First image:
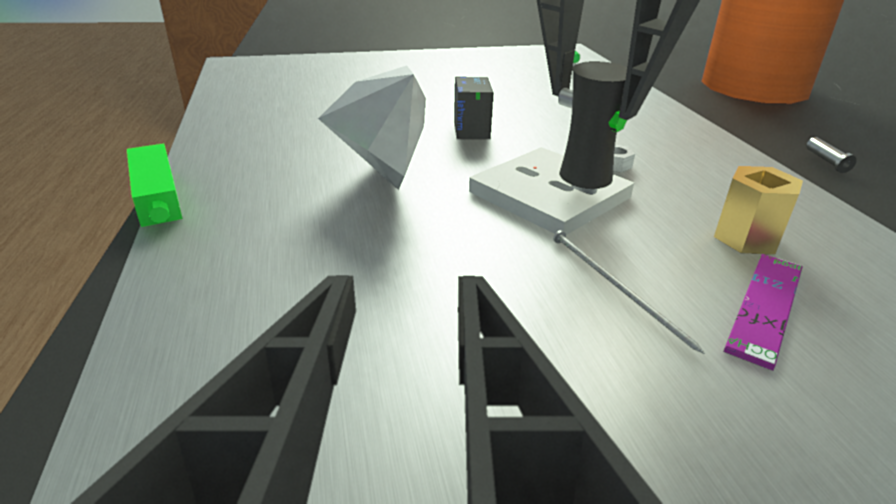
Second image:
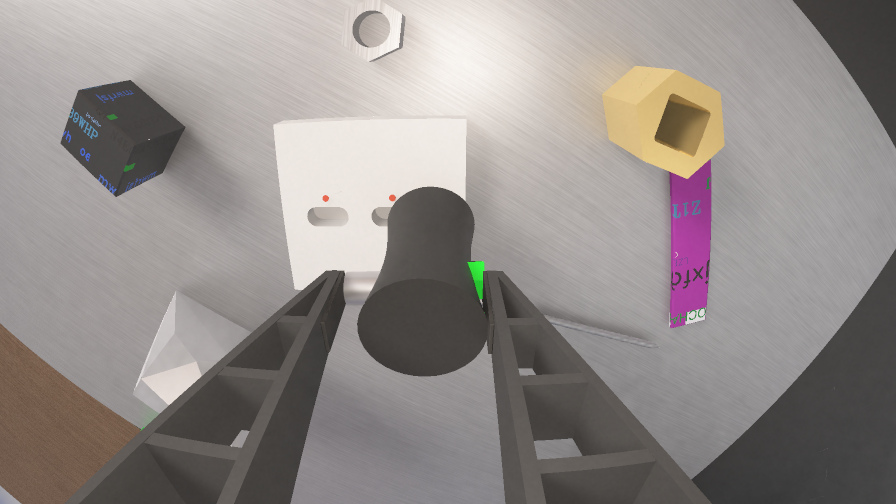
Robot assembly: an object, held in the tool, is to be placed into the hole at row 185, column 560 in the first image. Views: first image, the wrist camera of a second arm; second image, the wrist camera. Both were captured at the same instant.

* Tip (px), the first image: [583, 189]
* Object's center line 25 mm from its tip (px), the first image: [591, 138]
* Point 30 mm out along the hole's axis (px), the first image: [569, 124]
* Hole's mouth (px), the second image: [393, 216]
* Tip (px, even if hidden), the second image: [431, 216]
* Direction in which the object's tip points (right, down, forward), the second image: [0.00, -0.46, 0.89]
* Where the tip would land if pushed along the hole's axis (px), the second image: [432, 213]
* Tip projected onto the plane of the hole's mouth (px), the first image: [582, 193]

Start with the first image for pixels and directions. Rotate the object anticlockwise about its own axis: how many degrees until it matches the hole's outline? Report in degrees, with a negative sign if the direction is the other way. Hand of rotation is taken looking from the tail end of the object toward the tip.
-2

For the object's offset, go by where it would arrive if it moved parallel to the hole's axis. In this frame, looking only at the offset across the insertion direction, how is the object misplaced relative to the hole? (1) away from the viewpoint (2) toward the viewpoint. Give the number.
2

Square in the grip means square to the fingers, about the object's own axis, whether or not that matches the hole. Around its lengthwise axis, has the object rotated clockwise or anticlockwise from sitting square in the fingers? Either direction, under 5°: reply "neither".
neither

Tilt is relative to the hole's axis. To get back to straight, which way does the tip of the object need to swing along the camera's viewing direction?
Toward the camera

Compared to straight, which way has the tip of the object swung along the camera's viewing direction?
Away from the camera

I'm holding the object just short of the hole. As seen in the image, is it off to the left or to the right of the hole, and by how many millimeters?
To the right, 10.4 mm

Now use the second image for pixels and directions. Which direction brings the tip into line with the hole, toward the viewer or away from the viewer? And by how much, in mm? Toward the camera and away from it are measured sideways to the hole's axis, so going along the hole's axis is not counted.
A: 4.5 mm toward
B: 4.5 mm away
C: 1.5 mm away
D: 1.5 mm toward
B

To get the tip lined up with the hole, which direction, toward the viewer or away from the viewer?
Away
